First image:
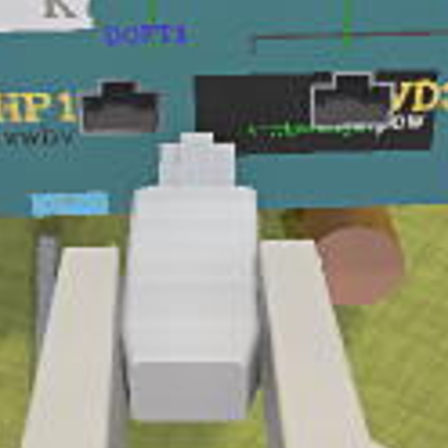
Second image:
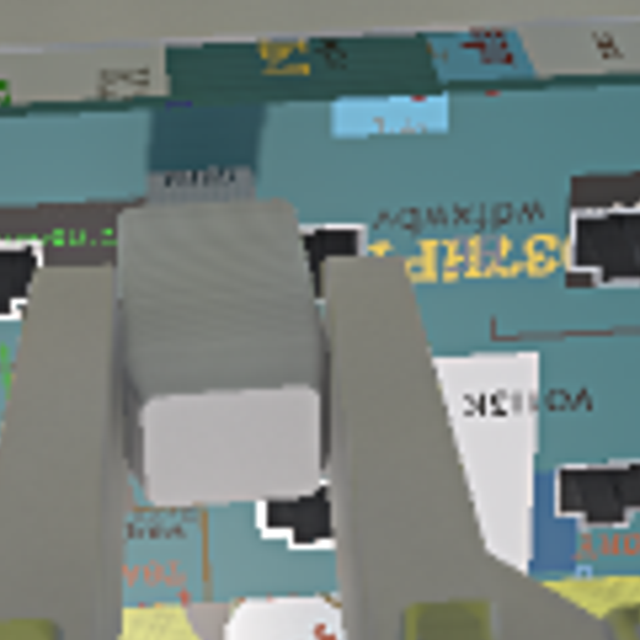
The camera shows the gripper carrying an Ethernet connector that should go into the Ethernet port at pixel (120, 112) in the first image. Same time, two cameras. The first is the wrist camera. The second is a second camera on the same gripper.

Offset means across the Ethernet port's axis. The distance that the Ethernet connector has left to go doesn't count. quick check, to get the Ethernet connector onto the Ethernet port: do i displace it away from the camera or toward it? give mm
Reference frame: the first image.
toward the camera, 8.0 mm

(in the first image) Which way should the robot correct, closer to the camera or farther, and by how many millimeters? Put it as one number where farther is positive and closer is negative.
-8.0 mm

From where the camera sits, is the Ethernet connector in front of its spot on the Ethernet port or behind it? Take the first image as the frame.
behind

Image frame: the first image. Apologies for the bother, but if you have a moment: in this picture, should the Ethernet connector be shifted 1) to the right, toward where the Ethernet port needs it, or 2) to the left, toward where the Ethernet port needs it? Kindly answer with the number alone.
2

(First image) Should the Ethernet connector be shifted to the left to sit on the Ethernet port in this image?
Yes

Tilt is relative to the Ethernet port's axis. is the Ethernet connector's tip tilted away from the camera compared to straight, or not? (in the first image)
no
